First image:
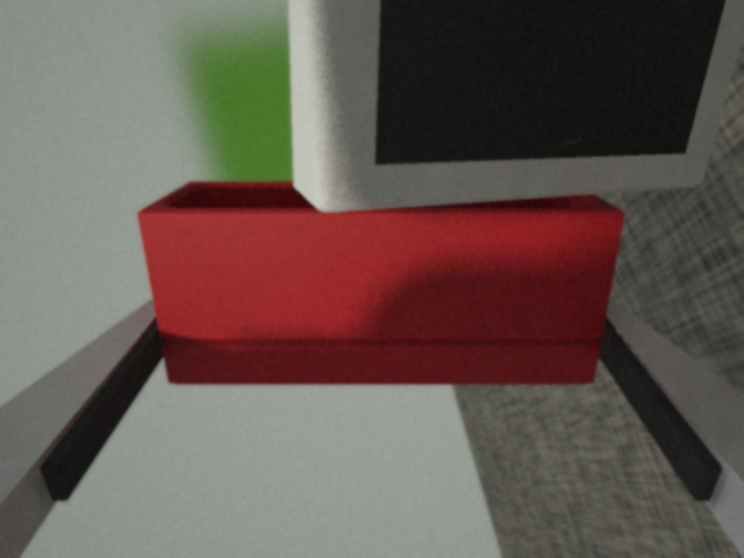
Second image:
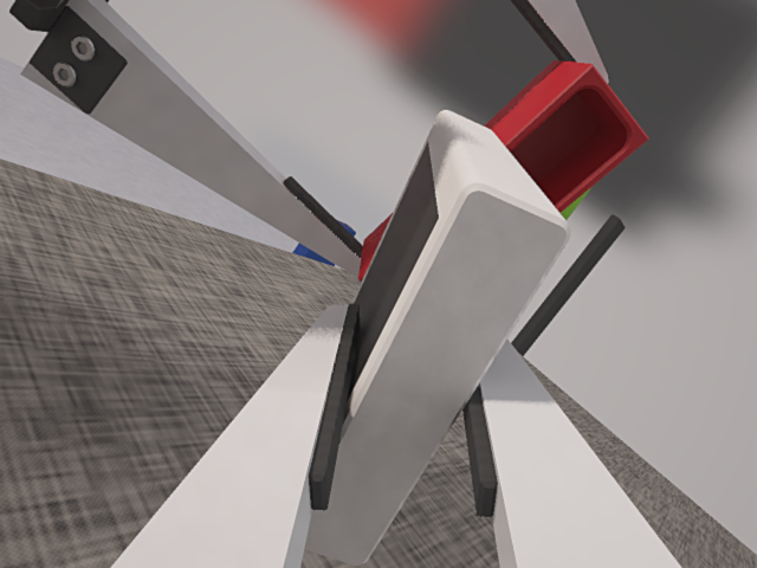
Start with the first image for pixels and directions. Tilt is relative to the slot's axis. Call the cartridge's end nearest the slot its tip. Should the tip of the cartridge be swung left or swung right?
It should be swung right.
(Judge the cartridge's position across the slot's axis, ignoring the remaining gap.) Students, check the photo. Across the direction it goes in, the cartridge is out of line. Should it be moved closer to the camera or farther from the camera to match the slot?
Farther
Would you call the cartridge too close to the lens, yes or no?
Yes
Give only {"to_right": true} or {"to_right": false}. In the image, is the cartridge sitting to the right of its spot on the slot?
{"to_right": true}
